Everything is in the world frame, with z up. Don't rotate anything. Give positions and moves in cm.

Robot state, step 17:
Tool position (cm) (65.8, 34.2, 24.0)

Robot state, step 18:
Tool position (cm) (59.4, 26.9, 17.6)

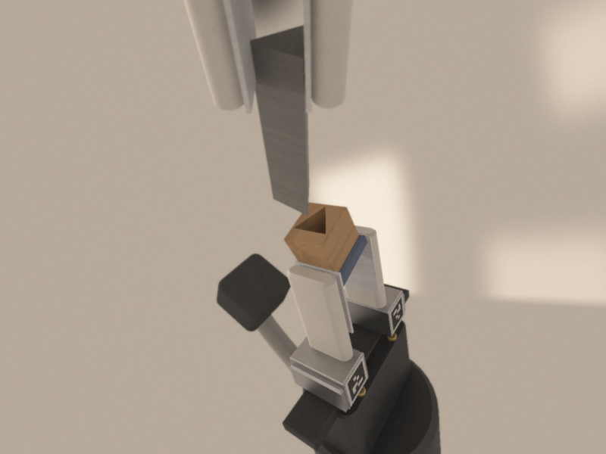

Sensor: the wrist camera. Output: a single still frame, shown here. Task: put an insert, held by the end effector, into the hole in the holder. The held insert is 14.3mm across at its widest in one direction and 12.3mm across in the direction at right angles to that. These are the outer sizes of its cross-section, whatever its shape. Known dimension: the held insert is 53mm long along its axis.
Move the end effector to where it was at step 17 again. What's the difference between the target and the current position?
(6.4, 7.3, 6.4)
